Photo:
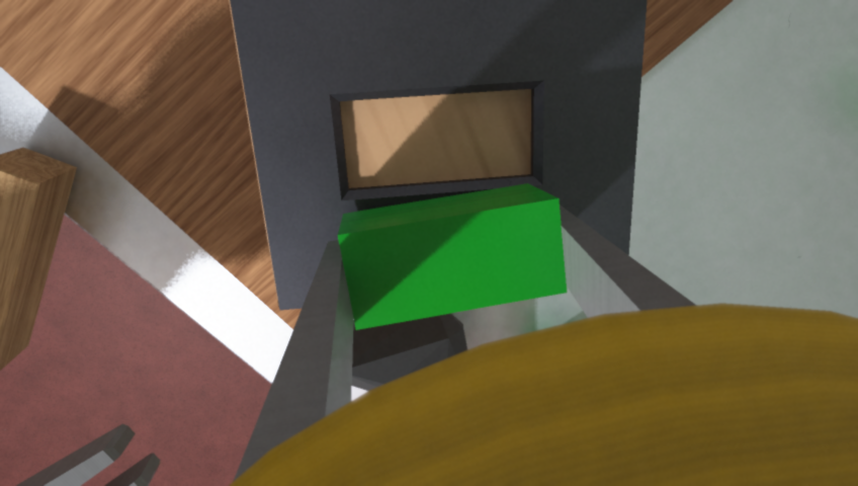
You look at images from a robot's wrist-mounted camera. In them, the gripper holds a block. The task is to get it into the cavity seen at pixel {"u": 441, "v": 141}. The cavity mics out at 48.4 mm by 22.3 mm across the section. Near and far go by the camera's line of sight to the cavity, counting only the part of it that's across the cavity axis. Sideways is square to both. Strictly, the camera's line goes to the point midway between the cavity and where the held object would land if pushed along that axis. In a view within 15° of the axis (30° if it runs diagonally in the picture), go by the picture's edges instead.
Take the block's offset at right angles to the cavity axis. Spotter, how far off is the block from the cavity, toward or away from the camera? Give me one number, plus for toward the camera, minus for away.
-22.0 mm
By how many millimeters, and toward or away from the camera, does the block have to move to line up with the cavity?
22.0 mm toward the camera.
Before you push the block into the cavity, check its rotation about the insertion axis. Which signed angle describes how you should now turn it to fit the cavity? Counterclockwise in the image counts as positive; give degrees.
-5°
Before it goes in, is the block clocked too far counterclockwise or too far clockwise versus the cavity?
counterclockwise
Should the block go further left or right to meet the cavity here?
right
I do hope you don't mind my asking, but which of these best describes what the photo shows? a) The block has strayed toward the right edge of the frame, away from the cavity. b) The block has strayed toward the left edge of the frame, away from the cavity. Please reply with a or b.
b
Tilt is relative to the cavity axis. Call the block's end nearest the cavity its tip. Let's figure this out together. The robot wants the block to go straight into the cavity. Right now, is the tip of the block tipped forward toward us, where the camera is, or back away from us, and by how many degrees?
Back away from us, 5 degrees.
